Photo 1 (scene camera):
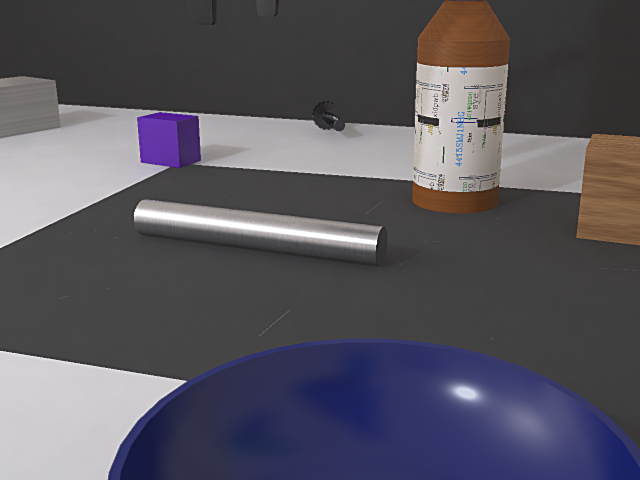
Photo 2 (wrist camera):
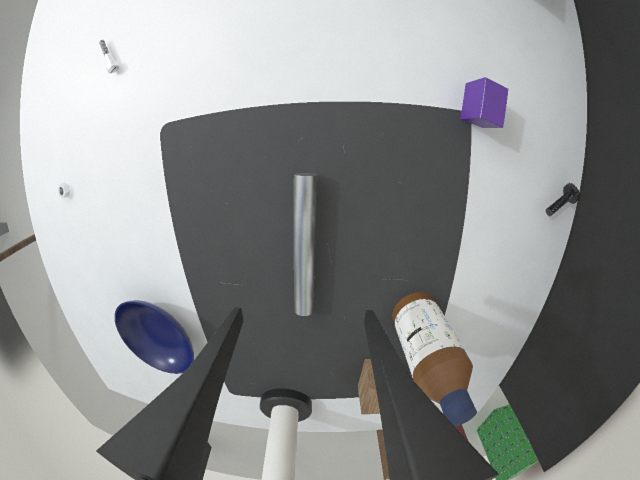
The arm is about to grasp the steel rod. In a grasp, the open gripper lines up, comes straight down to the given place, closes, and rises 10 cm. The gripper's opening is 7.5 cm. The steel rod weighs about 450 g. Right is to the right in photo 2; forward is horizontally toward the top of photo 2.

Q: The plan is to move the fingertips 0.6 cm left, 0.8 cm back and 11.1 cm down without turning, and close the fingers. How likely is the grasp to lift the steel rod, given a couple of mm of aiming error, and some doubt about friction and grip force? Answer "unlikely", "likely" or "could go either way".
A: unlikely

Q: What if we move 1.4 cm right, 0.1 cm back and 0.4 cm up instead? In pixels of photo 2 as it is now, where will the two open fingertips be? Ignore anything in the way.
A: (263, 320) and (388, 320)

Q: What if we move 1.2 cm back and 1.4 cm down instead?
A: (250, 315) and (360, 317)

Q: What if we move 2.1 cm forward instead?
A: (237, 285) and (368, 287)

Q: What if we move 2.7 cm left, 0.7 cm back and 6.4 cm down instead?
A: (232, 272) and (319, 274)

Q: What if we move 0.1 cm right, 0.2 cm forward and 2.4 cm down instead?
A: (252, 290) and (361, 291)

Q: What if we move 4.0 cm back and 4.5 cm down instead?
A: (263, 318) and (352, 320)

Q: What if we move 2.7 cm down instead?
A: (252, 290) and (359, 291)
